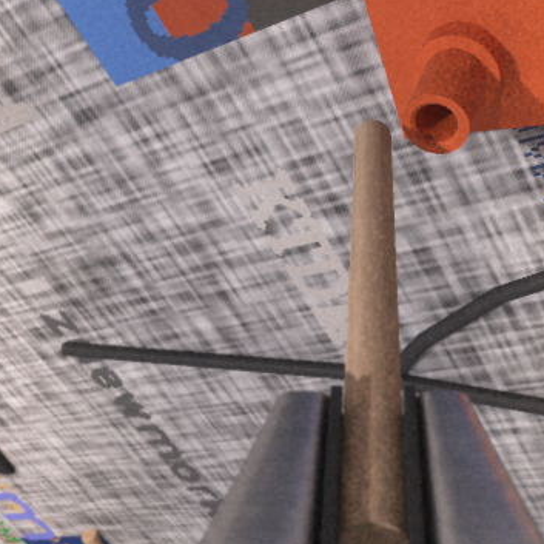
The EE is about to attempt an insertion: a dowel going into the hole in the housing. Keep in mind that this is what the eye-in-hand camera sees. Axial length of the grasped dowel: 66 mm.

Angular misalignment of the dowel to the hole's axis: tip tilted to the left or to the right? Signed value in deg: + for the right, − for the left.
-13
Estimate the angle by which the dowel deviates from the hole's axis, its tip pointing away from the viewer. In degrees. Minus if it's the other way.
11
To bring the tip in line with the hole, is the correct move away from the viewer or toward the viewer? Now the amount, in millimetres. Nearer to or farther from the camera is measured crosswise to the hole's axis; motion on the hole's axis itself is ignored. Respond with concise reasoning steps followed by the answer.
Tip at (372, 135), hole at (435, 125)
Gap along the axis ≈ 3.5 mm
Pushed straight in, it lands at (379, 123)
Its miss has a component of 22.2 px away from the viewer
Scale that way ≈ 5.81 px/mm
Offset = 22.2 / 5.81 = 3.8 mm
So: 3.8 mm toward
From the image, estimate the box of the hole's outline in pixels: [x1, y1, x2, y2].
[414, 105, 456, 143]
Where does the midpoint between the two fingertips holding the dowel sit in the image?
(372, 419)
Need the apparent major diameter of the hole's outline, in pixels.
44
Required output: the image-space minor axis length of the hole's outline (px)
36
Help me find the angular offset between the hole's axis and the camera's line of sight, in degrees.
34
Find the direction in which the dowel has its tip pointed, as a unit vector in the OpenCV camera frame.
[0.00, -0.51, 0.86]
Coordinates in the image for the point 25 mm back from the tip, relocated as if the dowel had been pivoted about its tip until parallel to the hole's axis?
(315, 246)
